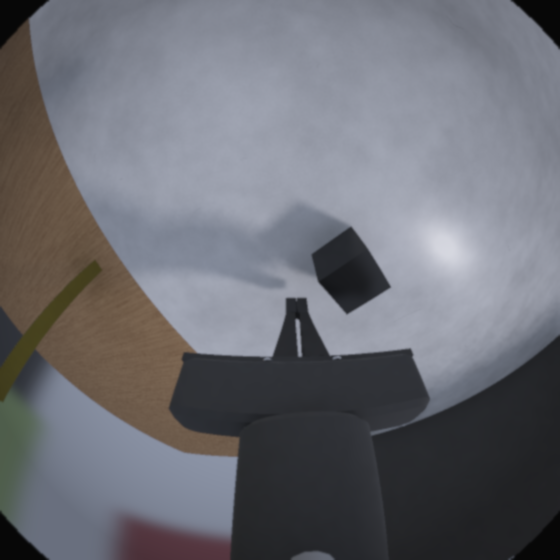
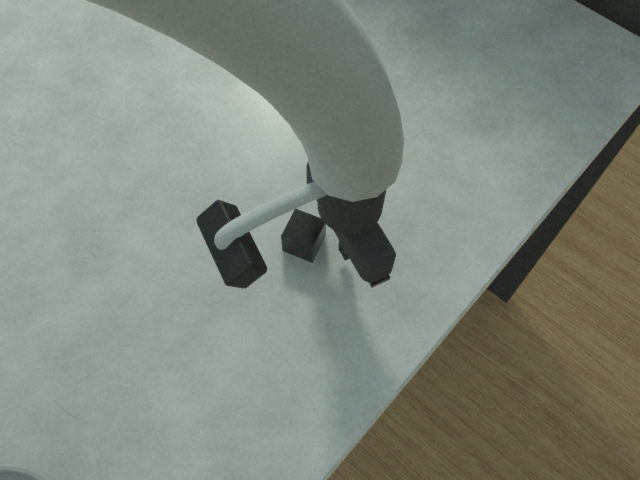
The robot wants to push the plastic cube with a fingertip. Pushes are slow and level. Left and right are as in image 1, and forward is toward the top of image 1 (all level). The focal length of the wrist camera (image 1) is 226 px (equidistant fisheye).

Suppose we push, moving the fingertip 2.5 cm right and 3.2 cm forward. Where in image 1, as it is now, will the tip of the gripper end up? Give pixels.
(336, 263)

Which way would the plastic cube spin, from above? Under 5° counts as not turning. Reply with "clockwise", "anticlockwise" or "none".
clockwise
